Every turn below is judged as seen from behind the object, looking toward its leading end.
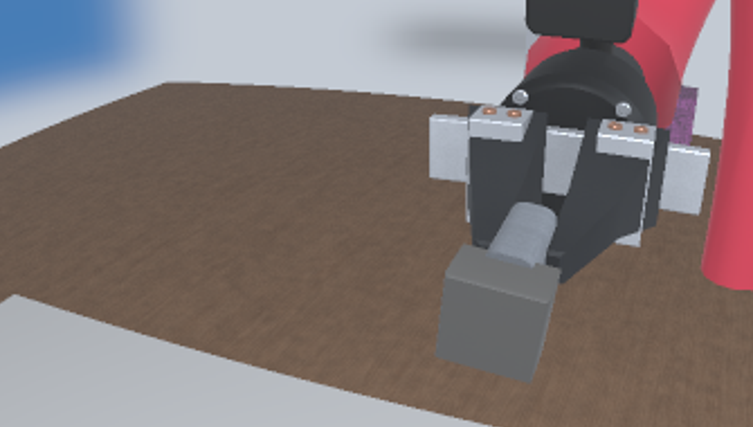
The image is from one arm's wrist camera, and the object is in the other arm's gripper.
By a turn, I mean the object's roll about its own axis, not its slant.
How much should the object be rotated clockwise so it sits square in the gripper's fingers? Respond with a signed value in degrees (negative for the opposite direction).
6.8
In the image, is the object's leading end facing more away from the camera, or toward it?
toward
